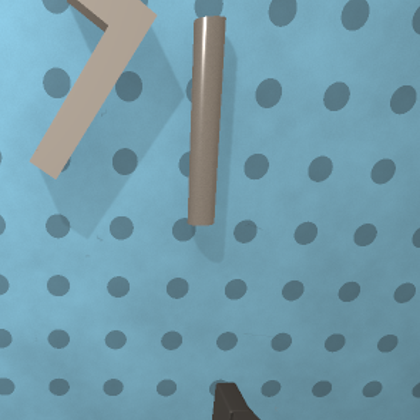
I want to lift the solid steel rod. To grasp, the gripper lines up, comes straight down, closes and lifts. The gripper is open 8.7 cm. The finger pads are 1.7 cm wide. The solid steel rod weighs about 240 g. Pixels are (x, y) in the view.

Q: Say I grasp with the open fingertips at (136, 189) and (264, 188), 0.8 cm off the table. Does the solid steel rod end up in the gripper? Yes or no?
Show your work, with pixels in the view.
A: Way in: clear.
The fingers overlap it by 1.0 cm from their tips.
Width at the pads: 1.8 cm
Once gripped, the pads press on it head-on.
Weight: about 240 g
Center of mass: (205, 129), 3.7 cm horizontally from the middle of where it's gripped
The pads can hold that.
Answer: Yes
